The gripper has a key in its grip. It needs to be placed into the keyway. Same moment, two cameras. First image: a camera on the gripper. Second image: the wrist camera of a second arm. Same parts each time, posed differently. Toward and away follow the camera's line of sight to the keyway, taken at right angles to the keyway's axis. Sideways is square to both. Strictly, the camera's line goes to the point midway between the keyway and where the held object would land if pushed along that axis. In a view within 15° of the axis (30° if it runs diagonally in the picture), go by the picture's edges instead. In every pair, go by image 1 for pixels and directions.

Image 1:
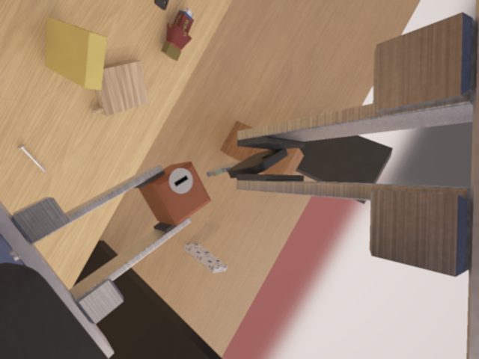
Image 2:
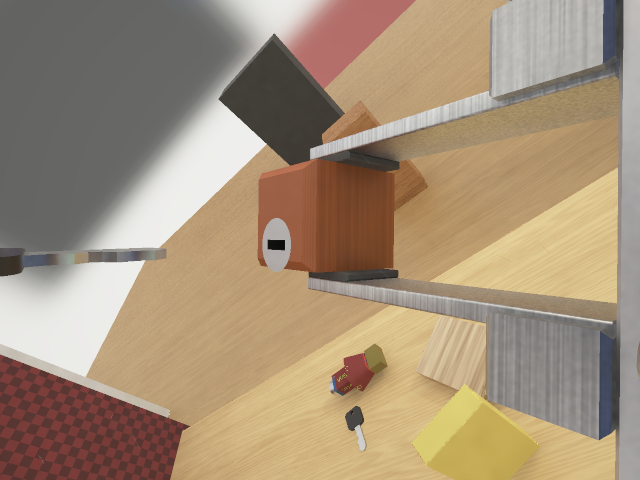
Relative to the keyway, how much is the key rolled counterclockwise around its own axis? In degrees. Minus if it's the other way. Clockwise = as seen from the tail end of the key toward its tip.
-3.1
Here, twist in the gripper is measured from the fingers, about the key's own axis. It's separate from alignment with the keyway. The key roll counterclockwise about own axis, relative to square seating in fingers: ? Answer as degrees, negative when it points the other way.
+26.7
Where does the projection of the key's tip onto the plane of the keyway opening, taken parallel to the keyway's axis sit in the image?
[184, 174]

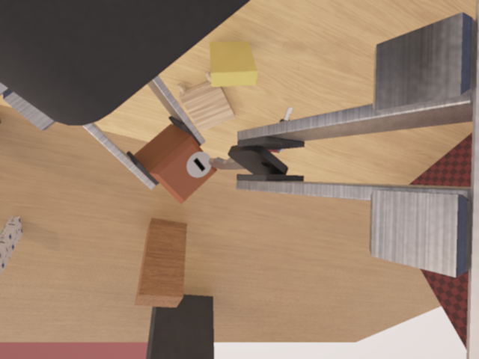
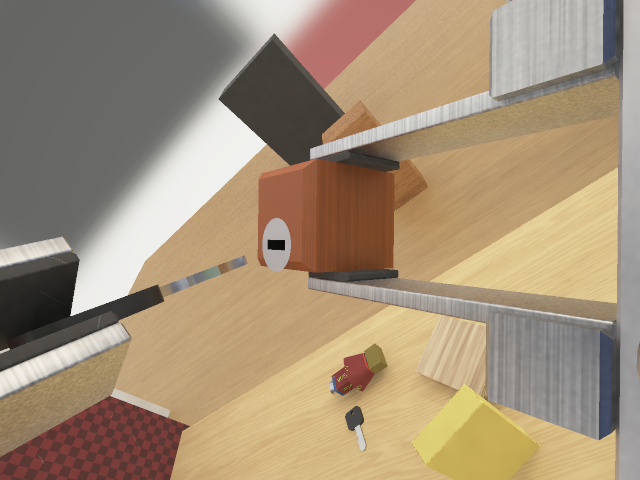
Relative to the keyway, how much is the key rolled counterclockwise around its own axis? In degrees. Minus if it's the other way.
+14.0
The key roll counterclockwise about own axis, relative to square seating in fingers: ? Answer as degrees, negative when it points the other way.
-28.2
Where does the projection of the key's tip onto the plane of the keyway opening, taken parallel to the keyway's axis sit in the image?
[202, 157]

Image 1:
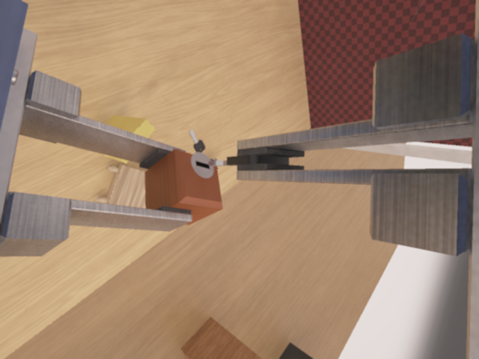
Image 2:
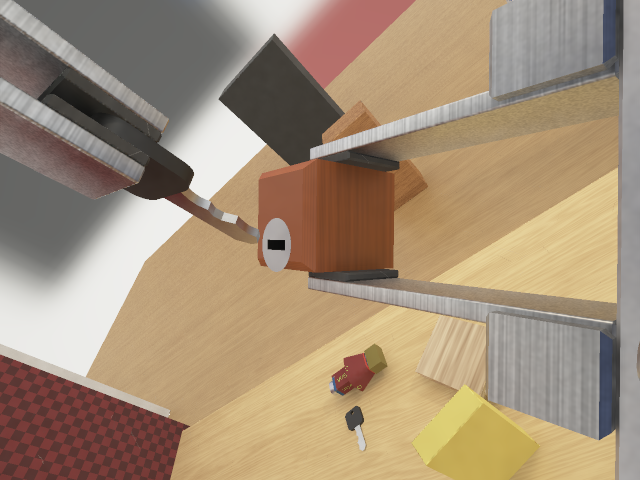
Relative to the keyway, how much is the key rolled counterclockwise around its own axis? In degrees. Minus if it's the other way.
+8.3
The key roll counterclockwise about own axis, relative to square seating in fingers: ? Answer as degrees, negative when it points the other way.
0.0
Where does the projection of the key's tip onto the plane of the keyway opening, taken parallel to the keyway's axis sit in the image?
[205, 167]

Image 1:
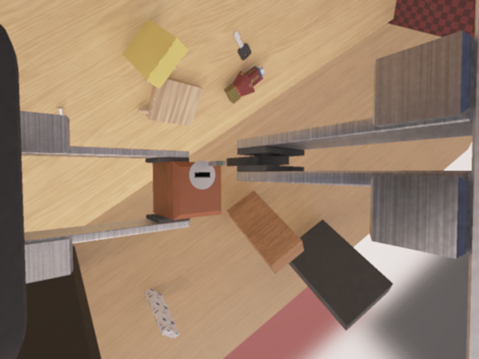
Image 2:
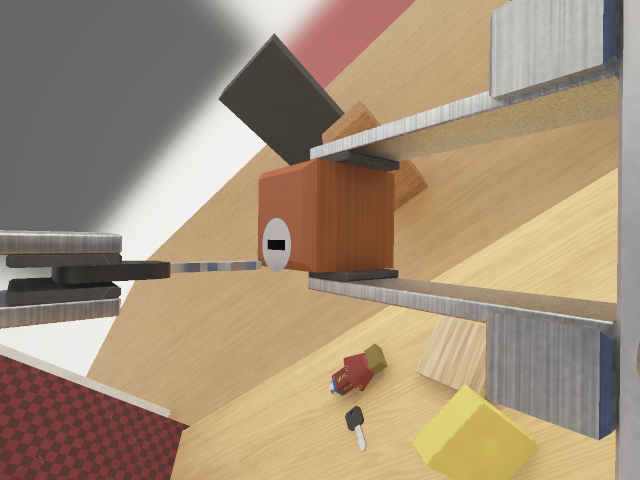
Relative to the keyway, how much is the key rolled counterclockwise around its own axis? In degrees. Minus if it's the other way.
+1.2
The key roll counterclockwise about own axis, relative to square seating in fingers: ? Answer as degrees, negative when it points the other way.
+3.0
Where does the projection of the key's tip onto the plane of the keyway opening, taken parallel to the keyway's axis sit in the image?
[209, 163]
